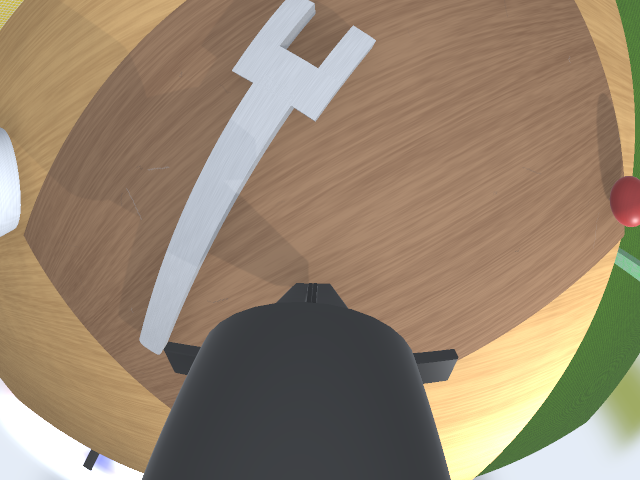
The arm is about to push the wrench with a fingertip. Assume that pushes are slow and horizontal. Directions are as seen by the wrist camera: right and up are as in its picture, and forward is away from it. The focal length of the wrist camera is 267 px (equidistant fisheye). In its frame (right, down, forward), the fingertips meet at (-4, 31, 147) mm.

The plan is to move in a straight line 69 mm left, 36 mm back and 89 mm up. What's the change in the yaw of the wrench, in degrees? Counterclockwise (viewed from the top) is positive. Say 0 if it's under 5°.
21

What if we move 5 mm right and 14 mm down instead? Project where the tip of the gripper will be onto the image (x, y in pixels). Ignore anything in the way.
(321, 318)

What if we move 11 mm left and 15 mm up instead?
(293, 267)
